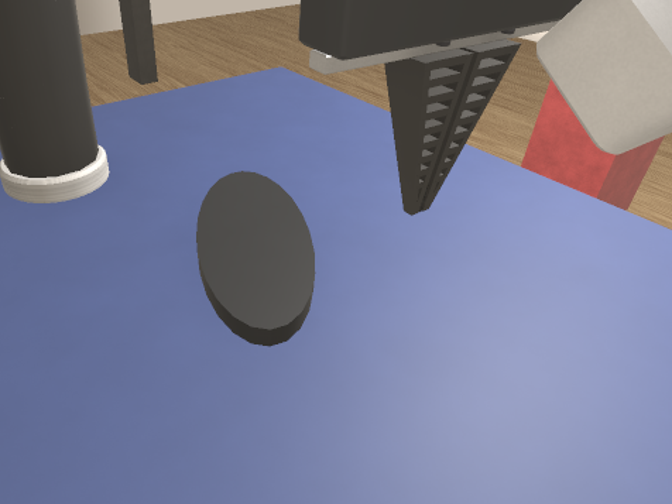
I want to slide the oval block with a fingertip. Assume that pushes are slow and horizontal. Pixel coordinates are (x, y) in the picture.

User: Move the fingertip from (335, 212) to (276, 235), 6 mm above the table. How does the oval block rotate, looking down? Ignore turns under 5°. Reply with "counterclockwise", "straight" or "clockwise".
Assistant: straight

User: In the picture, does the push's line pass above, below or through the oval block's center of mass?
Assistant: Through it

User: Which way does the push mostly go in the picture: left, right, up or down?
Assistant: left
